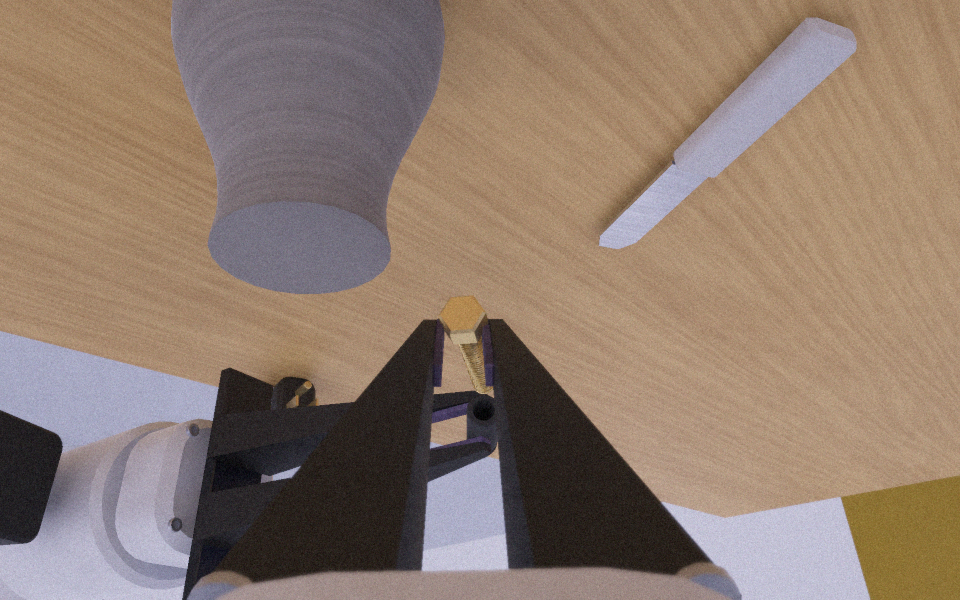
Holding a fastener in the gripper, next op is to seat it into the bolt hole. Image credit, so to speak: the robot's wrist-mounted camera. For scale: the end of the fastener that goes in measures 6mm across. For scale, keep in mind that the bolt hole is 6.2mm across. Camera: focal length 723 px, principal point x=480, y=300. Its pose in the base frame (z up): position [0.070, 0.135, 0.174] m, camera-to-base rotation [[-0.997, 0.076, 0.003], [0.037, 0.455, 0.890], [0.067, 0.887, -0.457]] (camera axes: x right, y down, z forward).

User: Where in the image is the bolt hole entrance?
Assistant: x=483, y=410
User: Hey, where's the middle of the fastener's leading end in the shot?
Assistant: x=484, y=384
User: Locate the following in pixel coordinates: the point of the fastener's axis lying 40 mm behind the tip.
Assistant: x=461, y=313
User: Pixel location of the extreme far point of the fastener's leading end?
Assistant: x=484, y=374
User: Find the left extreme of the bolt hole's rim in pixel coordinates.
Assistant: x=472, y=409
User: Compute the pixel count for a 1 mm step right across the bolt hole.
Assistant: 3.5
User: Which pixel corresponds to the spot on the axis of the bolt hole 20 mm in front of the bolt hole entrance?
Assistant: x=485, y=382
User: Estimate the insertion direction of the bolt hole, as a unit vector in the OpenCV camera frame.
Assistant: [-0.02, 0.50, 0.87]
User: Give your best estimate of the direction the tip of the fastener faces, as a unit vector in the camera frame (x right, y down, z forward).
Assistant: [0.13, 0.49, 0.86]
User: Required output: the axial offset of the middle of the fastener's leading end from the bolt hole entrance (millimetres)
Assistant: 15.4 mm
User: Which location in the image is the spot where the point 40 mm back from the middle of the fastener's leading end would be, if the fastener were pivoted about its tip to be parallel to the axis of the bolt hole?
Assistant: x=488, y=312
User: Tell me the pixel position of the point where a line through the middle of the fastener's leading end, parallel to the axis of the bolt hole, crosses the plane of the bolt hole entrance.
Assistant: x=483, y=405
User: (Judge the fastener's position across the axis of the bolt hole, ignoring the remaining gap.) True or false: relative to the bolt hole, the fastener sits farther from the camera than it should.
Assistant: True
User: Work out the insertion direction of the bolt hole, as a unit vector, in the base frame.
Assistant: [0.06, 1.00, 0.04]
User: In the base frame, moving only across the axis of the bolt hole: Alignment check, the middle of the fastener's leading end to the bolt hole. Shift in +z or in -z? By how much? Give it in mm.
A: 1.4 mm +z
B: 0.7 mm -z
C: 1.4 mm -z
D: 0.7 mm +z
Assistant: A
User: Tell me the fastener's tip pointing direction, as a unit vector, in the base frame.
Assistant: [-0.09, 0.99, 0.05]
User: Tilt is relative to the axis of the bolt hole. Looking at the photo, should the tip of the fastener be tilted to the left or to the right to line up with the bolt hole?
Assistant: To the left.
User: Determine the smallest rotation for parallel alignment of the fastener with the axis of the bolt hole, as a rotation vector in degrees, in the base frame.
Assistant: [-1, 0, -8]
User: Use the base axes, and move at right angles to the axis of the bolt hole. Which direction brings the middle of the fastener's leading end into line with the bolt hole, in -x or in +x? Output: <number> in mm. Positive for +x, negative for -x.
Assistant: -0.1
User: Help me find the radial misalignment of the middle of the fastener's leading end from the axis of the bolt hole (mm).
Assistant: 1.4 mm
